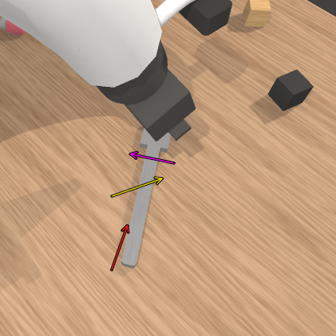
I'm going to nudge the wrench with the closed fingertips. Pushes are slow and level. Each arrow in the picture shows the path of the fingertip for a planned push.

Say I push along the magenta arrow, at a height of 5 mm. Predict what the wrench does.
It slides, and turns counterclockwise by about 25° (seen from above).

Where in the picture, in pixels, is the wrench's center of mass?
(146, 182)

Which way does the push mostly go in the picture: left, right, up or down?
left
